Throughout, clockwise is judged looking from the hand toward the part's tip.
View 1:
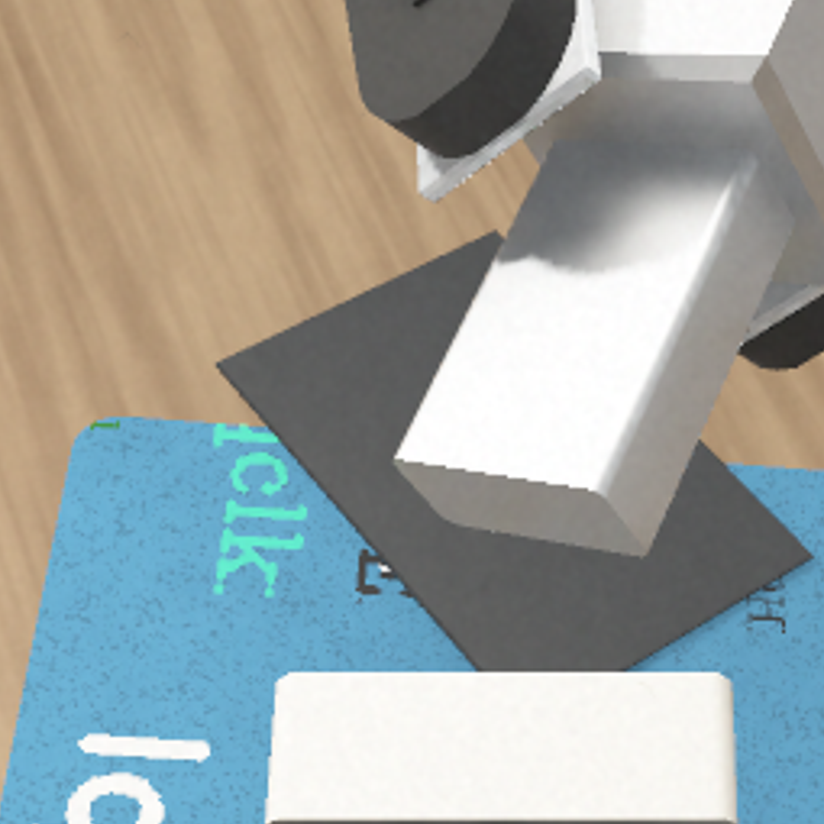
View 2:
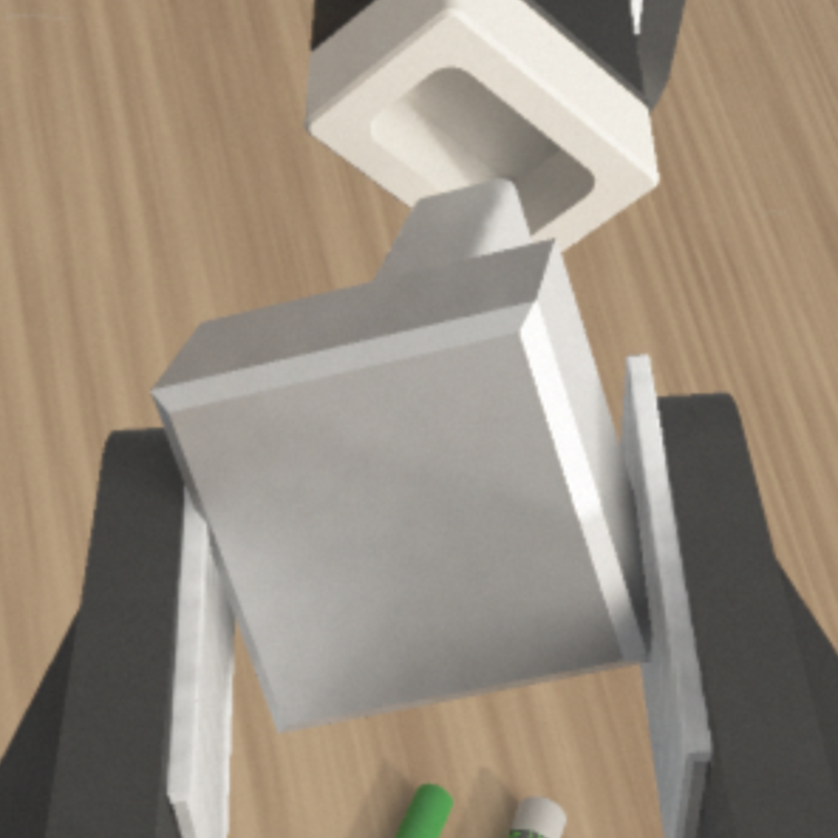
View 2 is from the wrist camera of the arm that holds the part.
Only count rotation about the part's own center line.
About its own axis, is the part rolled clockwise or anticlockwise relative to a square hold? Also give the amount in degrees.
anticlockwise, 15°
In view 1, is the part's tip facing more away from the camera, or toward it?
toward
